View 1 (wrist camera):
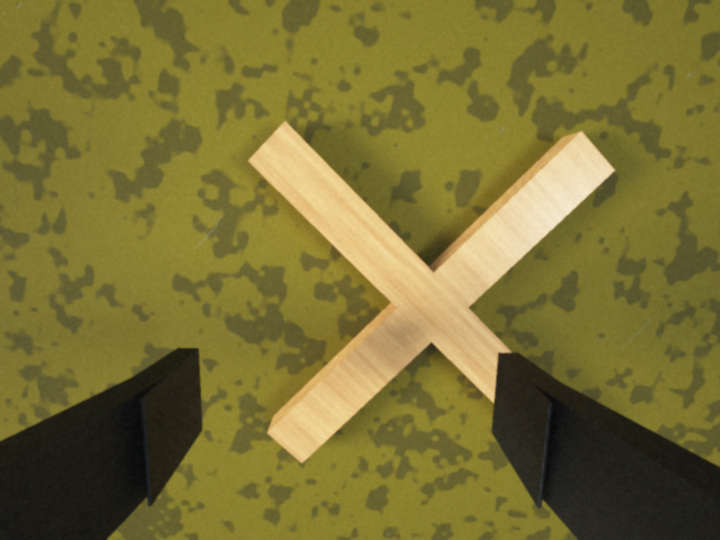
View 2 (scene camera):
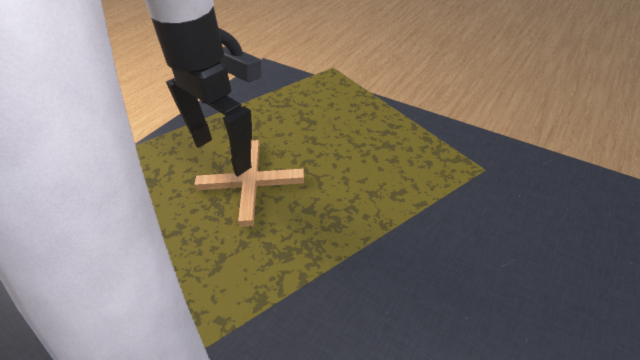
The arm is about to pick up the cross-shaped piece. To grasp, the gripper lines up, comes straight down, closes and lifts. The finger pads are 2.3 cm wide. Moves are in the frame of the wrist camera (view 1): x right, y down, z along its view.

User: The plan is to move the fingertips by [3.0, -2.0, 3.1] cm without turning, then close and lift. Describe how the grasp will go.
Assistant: It's held firmly, and lifts cleanly.

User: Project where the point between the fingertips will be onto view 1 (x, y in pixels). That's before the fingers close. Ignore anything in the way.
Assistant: [437, 305]
